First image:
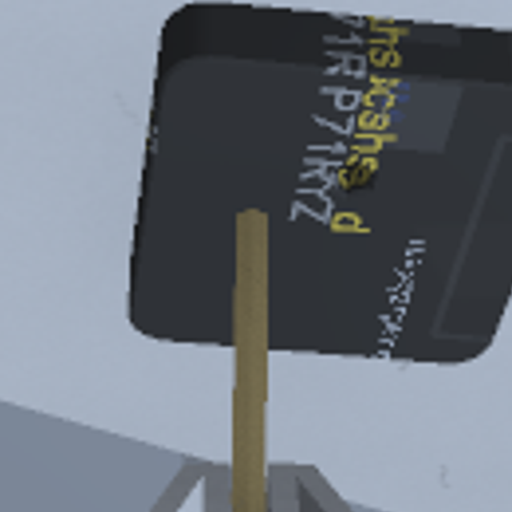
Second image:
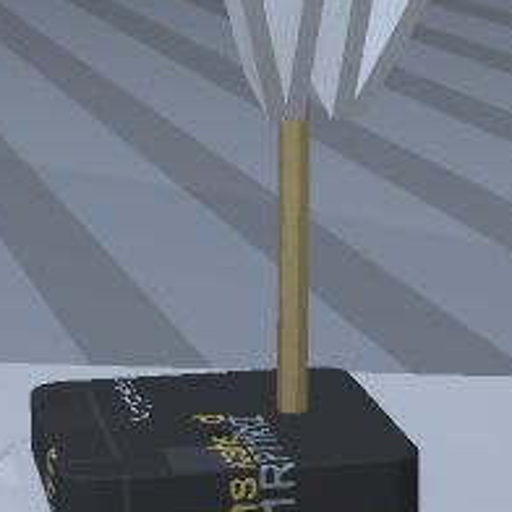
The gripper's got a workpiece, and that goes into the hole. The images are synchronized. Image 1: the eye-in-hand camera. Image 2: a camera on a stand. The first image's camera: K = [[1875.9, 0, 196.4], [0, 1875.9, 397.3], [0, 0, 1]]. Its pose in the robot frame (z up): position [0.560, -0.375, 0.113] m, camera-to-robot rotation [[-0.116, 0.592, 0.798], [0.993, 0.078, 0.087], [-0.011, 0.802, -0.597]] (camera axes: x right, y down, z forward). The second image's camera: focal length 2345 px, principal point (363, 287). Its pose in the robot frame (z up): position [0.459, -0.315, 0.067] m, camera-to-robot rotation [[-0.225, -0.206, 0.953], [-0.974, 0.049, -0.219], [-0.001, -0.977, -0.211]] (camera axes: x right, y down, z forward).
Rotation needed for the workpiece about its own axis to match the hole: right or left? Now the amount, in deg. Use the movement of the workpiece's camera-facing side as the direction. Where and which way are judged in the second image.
Unclear from this view: probably between 29° left and 5° right. A closer look or another angle would help.
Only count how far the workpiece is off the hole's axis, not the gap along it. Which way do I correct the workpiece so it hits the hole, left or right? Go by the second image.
left
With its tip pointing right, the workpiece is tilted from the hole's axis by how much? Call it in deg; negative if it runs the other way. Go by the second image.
-1
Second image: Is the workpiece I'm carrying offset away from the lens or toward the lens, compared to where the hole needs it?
It's offset away from the lens.
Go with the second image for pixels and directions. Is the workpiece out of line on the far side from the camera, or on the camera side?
On the far side from the camera, 6.7 mm.
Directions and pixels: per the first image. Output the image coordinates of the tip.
(252, 218)
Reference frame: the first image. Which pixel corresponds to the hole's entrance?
(351, 180)
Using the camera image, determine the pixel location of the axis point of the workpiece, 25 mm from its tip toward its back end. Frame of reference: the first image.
(249, 464)
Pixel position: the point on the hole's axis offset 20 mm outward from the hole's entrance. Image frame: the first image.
(361, 374)
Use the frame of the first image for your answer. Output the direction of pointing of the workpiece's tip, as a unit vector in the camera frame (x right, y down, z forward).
[0.03, -0.80, 0.60]
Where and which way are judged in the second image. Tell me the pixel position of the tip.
(292, 411)
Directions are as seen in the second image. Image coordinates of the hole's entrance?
(226, 432)
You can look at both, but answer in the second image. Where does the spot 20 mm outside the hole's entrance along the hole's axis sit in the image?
(223, 224)
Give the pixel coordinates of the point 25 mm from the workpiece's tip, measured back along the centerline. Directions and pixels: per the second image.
(293, 157)
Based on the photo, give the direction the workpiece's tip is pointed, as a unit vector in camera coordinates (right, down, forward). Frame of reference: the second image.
[-0.01, 0.98, 0.21]
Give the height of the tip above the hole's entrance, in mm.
0.2 mm
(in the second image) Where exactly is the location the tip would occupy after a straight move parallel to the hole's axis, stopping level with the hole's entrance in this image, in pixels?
(292, 412)
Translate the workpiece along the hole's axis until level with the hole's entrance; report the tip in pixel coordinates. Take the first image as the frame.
(252, 217)
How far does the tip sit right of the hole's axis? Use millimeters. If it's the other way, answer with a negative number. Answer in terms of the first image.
-8.3
